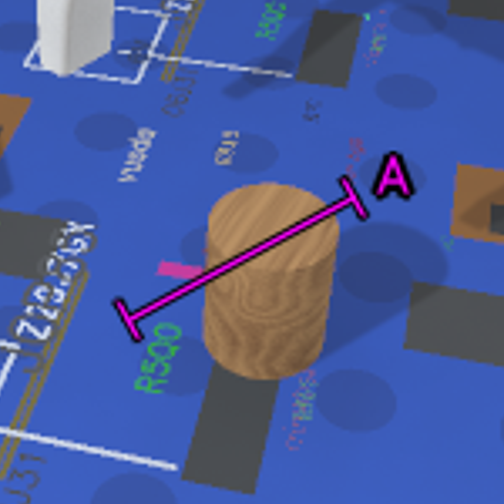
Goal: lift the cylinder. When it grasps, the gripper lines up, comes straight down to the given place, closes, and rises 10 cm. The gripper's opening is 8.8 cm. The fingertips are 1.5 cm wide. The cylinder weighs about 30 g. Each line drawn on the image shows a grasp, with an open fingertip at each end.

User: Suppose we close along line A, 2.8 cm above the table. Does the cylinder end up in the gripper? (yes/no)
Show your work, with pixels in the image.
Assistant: Open fingertips: [128, 320] and [353, 197]
Way in: clear.
The fingers overlap it by 1.7 cm from their tips.
Width at the pads: 3.6 cm
Once gripped, the pads press on it about 10° from head-on.
Weight: about 30 g
Center of mass: [267, 282], 0.8 cm horizontally from the middle of where it's gripped
The pads can hold that.
Answer: yes
